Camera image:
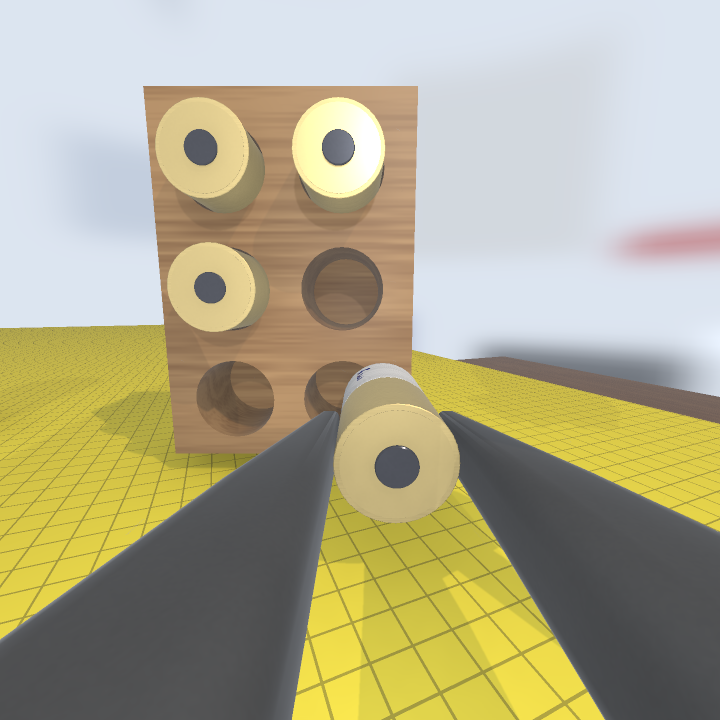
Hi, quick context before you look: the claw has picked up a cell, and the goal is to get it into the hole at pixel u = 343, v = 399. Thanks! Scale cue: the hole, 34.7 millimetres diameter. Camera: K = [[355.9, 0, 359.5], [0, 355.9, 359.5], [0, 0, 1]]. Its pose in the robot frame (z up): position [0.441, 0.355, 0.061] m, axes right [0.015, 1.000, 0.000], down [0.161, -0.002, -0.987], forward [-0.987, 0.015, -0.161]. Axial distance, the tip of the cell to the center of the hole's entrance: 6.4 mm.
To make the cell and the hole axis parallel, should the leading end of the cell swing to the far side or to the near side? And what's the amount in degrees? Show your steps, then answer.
Leading end at (382, 400)
50 mm back along its center line: (392, 448)
If it were straight, that would be at (392, 448)
The difference has a component of 0.0 px to the far side
At about 3.28 px/mm, that's 0.0 / 3.28 = 0.0 mm
Its rear end leans asin(0.0 / 50) = 0° that way
Final answer: 0 degrees
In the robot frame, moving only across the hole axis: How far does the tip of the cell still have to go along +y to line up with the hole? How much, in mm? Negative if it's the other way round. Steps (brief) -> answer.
Move right ≈ -17.1 mm, along [0.01, 1.00, 0.02]
Move to the far side ≈ 0.7 mm, along [0.00, 0.02, -1.00]
y: -17.1 × 1.0 + 0.7 × 0.02 = -17.1 mm
Final answer: -17.1
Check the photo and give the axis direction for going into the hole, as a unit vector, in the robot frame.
[-1.00, 0.01, 0.00]
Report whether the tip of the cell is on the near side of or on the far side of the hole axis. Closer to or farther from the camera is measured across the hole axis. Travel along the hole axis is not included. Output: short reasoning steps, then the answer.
Leading end at (382, 400), hole at (343, 399)
Gap along the axis ≈ 6.4 mm
Pushed straight in, it lands at (381, 396)
Its miss has a component of 1.5 px to the near side
Scale that way ≈ 2.18 px/mm
Offset = 1.5 / 2.18 = 0.7 mm
Final answer: near side
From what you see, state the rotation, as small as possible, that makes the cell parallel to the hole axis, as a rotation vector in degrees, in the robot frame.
[0, 0, 0]
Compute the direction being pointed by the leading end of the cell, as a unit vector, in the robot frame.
[-1.00, 0.01, 0.00]
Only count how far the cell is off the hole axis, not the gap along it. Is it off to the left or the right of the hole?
right
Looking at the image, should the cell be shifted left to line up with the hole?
Yes
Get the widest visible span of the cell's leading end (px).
77 px
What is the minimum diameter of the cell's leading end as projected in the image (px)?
74 px
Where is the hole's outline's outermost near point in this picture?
(341, 361)
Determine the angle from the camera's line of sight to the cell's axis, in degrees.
16 degrees
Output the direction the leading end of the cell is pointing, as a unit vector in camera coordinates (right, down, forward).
[0.00, -0.16, 0.99]
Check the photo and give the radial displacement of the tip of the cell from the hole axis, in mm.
17.1 mm
